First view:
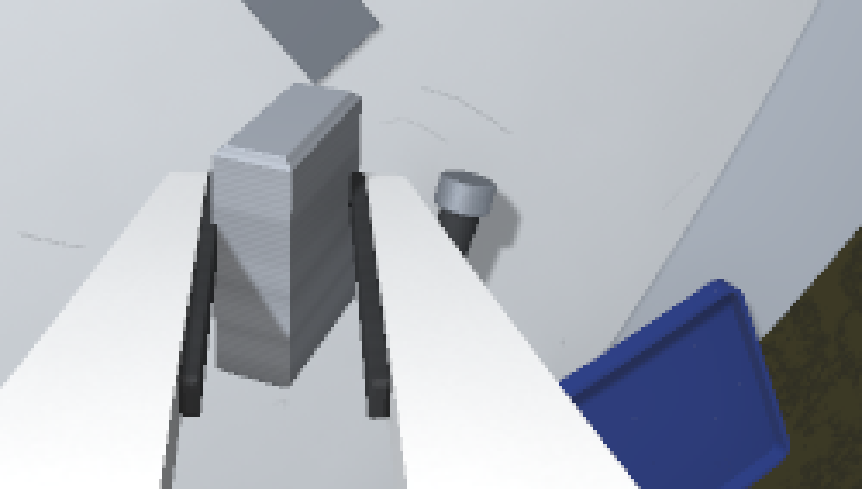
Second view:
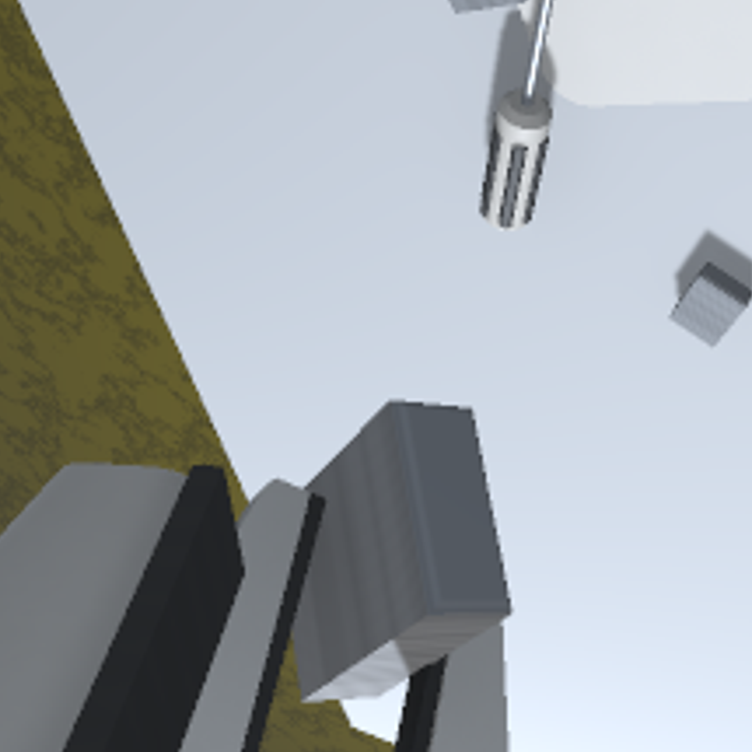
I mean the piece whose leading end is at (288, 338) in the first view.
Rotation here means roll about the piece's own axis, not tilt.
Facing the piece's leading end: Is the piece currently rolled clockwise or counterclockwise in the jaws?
Counterclockwise
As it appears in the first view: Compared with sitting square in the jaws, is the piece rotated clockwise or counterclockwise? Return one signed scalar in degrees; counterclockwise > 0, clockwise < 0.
-23
